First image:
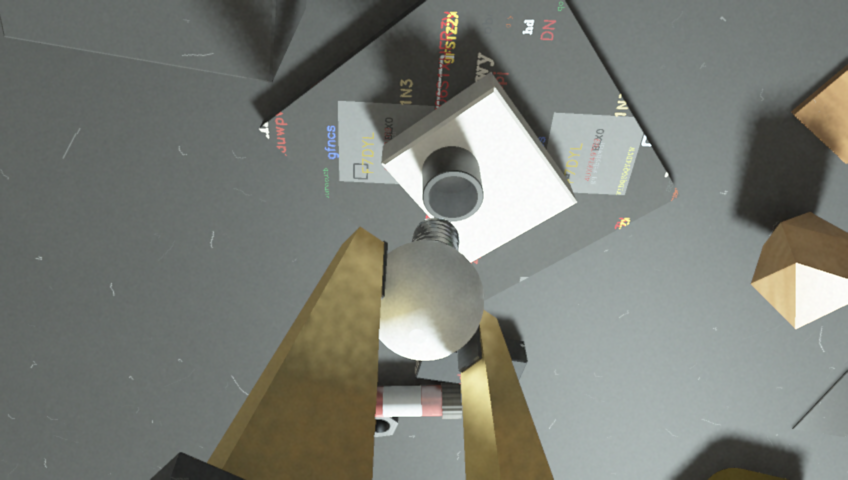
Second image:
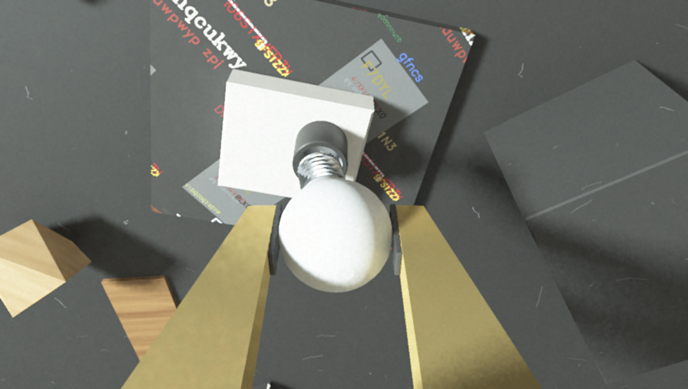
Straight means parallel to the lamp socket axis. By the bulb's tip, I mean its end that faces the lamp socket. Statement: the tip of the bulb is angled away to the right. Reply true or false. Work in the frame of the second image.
false
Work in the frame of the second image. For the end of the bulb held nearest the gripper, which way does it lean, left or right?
right
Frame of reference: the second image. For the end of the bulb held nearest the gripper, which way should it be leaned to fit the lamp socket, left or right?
left
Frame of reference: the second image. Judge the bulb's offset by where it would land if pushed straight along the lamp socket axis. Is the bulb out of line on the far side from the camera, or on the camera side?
On the camera side, 7.2 mm.
